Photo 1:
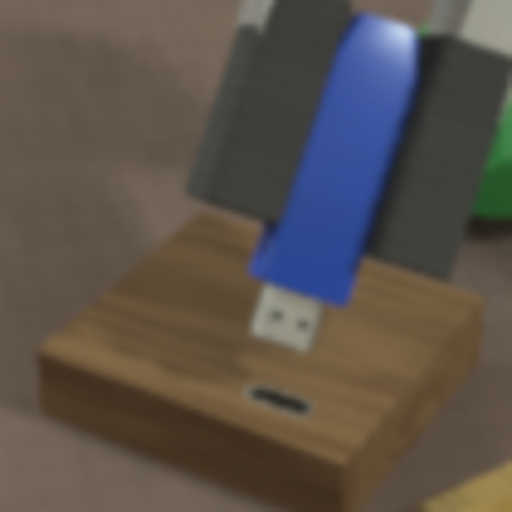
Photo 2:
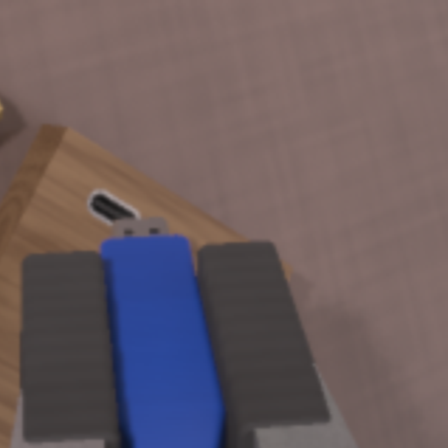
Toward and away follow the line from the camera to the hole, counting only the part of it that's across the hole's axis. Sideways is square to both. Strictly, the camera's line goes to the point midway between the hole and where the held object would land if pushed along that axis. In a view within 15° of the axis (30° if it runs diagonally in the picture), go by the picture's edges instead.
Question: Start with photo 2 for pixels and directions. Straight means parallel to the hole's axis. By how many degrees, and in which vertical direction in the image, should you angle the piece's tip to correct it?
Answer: 33° down
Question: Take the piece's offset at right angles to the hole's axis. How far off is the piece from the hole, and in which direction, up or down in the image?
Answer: 1 mm down
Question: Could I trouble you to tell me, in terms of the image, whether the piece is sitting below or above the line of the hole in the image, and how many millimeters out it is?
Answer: Below, 1 mm
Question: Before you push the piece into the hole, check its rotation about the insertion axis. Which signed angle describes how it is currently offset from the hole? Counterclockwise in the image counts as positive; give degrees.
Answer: +38°
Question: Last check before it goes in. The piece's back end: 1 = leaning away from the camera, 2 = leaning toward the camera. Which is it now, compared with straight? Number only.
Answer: 2
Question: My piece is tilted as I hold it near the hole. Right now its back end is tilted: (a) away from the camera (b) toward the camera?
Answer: b
